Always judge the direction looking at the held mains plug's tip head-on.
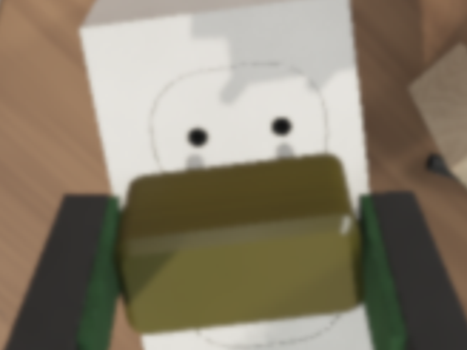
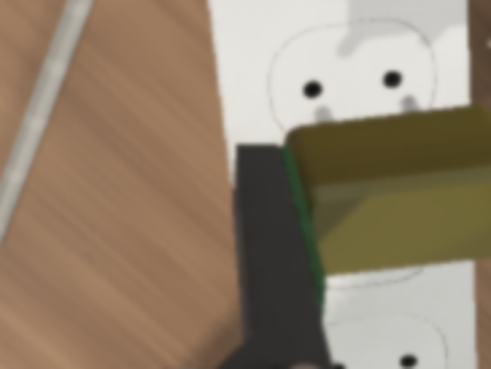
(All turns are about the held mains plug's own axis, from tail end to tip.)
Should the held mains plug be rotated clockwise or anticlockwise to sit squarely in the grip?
Anticlockwise
